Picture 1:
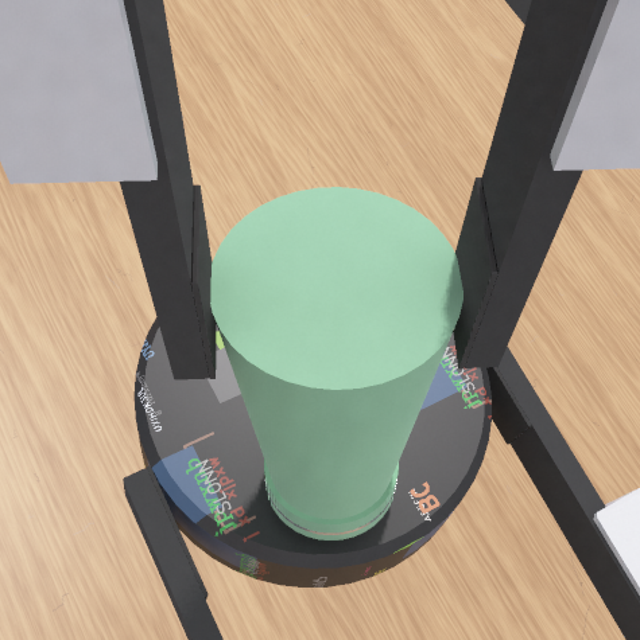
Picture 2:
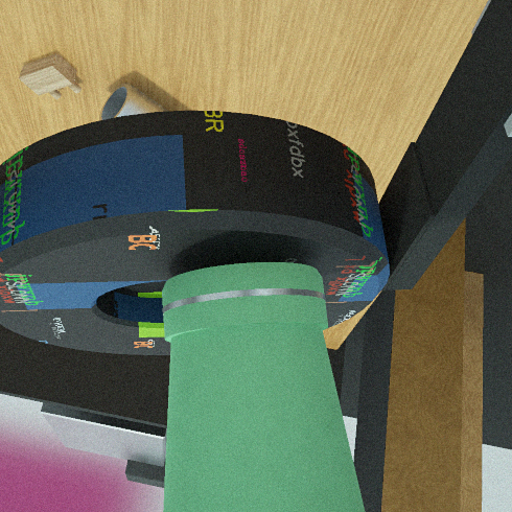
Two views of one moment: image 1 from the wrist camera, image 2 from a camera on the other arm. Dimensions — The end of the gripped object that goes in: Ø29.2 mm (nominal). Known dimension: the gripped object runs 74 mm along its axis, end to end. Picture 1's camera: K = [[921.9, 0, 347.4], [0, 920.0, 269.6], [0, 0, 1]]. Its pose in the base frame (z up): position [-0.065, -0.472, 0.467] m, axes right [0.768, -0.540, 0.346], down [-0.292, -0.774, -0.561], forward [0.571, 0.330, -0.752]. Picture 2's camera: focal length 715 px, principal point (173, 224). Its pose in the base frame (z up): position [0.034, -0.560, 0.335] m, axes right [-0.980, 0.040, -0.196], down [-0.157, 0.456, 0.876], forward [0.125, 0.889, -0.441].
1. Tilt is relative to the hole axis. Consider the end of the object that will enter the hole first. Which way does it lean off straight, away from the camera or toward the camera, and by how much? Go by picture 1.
Toward the camera, 5°

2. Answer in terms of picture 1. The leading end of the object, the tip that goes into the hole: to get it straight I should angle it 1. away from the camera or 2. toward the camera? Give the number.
1

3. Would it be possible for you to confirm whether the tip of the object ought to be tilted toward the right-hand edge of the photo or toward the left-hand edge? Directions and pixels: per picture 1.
It ought to be tilted toward the left-hand edge.

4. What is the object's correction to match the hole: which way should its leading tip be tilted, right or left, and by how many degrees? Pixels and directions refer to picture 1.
Left, 7 degrees

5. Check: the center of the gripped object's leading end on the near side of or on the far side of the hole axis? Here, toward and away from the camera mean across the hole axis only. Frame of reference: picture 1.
Near side

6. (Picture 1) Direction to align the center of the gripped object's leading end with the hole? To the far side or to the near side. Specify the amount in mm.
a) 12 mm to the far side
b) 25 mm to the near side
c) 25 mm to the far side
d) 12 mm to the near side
c
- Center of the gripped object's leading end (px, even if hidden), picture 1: (330, 480)
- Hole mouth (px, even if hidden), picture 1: (331, 379)
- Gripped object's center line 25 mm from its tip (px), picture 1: (332, 426)
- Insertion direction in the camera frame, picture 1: [-0.13, 0.52, 0.85]
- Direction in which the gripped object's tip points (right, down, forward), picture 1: [-0.03, 0.62, 0.79]
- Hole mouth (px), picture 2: (167, 306)
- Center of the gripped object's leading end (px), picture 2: (240, 279)
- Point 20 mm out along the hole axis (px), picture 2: (171, 402)
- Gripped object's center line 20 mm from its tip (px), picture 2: (251, 390)
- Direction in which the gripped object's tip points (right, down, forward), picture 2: [-0.06, -0.96, 0.27]
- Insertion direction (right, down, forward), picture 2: [-0.04, -0.91, 0.41]
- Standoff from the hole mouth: 2 mm
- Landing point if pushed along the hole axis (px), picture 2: (239, 267)
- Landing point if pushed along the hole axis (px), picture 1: (329, 483)

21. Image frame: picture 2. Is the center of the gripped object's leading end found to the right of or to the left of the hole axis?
Right

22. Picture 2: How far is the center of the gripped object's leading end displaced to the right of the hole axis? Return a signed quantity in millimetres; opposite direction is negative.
15
